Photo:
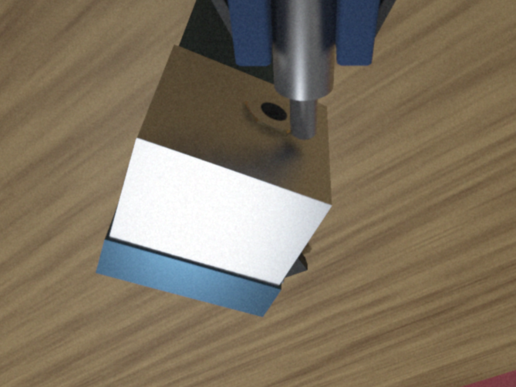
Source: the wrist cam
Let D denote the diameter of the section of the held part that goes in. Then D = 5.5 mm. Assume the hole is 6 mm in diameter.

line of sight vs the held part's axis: 57°
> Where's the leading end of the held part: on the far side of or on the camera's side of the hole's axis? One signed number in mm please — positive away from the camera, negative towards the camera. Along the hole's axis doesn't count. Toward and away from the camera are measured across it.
-4.0
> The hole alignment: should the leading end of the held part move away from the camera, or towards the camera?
away
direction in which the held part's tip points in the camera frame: [0.00, 0.72, 0.69]
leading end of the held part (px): (303, 134)
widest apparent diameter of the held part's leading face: 19 px
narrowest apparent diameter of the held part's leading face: 10 px
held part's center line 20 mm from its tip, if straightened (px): (349, 49)
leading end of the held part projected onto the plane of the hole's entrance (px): (301, 138)
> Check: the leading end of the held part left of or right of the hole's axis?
right
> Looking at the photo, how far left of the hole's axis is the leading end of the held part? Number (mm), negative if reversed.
-7.6
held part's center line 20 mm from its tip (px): (303, 39)
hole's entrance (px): (273, 111)
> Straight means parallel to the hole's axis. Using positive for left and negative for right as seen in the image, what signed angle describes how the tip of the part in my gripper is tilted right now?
-24°
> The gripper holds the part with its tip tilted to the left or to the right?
The tip is tilted to the right.
